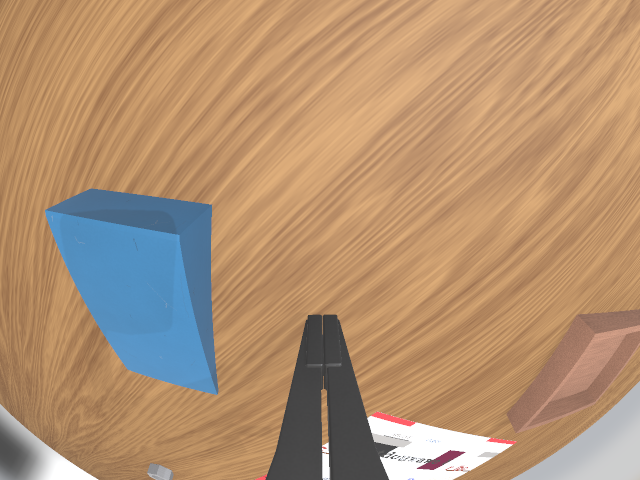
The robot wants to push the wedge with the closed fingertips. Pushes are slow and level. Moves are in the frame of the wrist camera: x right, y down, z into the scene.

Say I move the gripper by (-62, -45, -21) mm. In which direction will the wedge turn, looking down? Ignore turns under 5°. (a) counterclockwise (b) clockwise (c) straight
a

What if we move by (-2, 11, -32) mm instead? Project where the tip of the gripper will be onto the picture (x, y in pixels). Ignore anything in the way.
(317, 391)

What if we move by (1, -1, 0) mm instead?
(323, 326)
